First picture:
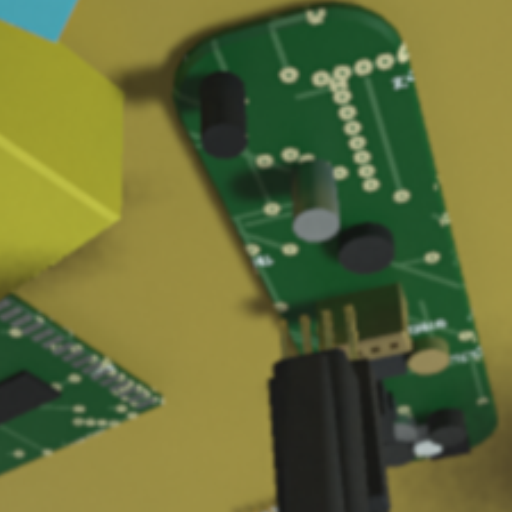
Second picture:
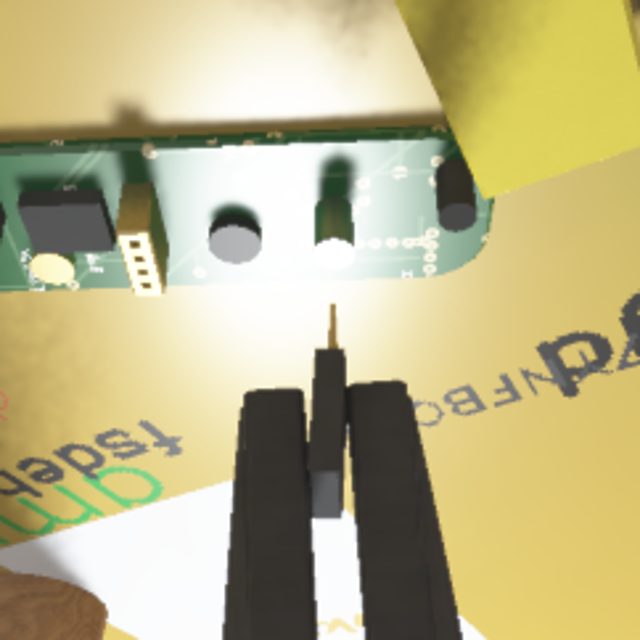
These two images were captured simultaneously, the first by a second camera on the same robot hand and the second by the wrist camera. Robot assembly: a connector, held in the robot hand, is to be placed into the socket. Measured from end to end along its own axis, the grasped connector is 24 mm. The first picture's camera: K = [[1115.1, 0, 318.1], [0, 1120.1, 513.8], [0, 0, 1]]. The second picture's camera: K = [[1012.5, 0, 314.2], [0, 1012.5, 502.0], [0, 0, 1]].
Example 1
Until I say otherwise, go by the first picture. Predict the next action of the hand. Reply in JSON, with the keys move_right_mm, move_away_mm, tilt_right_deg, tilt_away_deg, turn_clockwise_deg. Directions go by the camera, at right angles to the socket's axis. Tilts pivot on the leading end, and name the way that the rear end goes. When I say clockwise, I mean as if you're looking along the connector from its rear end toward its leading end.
{"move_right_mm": 5.7, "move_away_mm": 24.4, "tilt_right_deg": -1, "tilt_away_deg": -3, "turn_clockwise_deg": 0}
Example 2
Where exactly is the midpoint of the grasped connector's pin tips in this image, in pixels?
[315, 315]
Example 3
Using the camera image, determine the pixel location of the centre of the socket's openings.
[365, 352]
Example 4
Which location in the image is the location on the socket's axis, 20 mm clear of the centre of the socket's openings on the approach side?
[378, 482]
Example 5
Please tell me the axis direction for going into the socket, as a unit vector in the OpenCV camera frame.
[-0.06, -0.89, 0.46]
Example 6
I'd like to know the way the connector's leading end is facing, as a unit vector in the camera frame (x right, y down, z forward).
[-0.08, -0.91, 0.41]
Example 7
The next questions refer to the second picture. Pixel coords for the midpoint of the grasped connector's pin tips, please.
[334, 325]
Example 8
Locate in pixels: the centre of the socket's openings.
[141, 265]
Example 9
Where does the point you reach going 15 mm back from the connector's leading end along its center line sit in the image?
[329, 427]
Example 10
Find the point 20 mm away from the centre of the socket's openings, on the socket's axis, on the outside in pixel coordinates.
[127, 391]
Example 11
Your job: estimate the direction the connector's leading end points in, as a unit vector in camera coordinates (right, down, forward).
[0.05, -0.87, 0.49]
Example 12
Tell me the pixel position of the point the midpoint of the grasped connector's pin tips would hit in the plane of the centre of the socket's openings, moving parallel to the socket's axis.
[333, 254]
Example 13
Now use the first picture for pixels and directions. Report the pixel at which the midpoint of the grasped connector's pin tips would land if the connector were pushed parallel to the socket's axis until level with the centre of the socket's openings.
[309, 233]
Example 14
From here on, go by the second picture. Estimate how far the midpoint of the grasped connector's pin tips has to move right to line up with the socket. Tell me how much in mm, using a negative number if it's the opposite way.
-25
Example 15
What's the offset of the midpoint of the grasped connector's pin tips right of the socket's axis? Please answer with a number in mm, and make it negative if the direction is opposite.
25
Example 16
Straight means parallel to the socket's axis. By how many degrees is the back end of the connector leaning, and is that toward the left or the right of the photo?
3°, toward the left.
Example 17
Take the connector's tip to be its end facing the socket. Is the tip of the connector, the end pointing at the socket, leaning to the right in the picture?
Yes
